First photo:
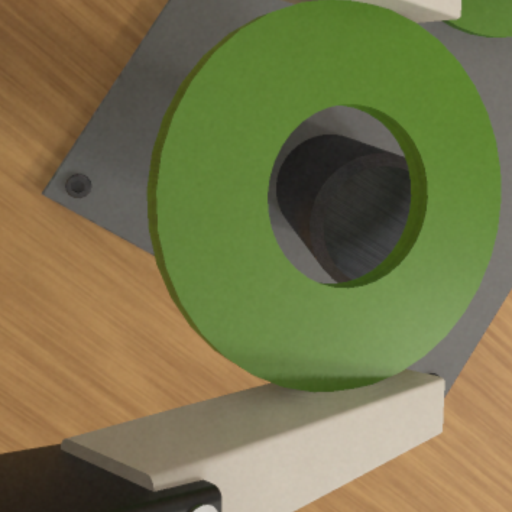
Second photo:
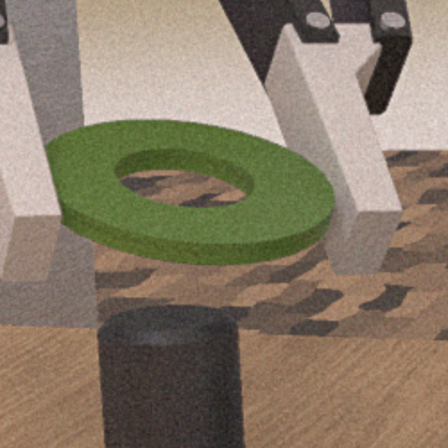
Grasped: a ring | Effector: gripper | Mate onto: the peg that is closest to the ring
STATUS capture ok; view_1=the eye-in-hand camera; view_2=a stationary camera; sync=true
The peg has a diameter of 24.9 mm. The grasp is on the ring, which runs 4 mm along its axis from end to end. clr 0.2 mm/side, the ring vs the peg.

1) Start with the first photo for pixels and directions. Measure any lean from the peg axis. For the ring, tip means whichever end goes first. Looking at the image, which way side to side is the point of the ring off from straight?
Left
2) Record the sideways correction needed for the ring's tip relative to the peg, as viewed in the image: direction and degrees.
Right, 18°
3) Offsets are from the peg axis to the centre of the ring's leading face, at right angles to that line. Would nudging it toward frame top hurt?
Yes
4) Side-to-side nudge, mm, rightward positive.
12 mm
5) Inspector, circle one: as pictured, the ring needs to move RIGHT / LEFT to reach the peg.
Right
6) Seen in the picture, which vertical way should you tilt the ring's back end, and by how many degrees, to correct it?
Down, 4°
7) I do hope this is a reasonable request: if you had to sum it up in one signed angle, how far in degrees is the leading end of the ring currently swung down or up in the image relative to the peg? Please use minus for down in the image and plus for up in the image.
-4°
